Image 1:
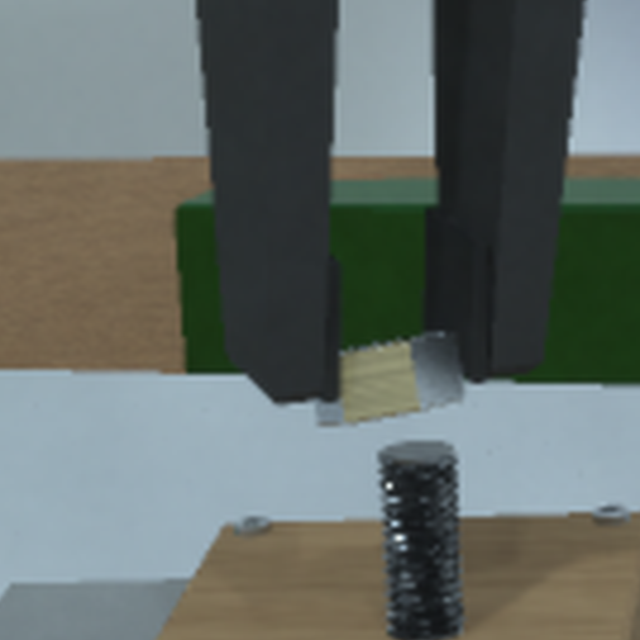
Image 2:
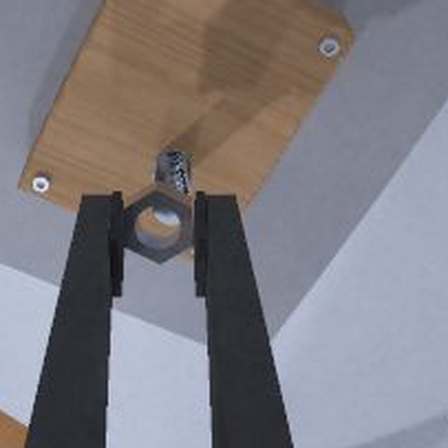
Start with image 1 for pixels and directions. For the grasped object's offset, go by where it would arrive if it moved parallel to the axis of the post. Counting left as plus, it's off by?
2.8 mm

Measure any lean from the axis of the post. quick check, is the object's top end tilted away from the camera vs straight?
yes

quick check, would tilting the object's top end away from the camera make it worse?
yes

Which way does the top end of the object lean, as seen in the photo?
Left

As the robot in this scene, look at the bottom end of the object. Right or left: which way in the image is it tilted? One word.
right

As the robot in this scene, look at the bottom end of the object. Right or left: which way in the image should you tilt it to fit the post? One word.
left
